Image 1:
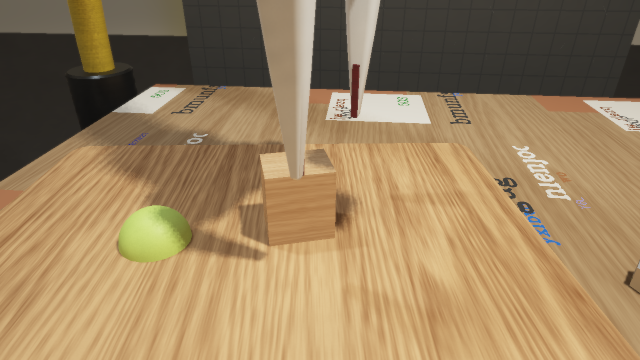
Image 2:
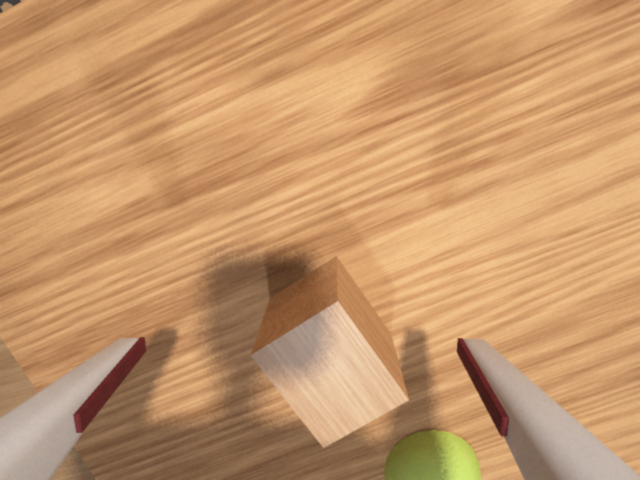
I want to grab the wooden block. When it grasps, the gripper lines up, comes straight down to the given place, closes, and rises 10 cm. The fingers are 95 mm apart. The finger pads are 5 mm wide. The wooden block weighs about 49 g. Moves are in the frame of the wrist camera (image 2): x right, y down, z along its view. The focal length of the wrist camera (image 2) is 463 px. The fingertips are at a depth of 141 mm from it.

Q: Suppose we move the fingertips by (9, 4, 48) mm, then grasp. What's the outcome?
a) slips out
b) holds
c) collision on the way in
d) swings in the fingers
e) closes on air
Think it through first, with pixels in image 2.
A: Open fingertips: (212, 327) and (445, 328)
Their height above the table: 20 mm
Way in: clear.
The fingers overlap it by 31 mm from their tips.
Width at the pads: 45 mm
Once gripped, the pads press on it about 25° from head-on.
Weight: about 49 g
Center of mass: (330, 343), 5 mm horizontally from the middle of where it's gripped
The pads can hold that.
Answer: b

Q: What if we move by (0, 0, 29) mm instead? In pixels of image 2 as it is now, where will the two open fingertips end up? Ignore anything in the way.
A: (175, 326) and (432, 326)

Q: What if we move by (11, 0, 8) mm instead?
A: (187, 338) and (482, 339)
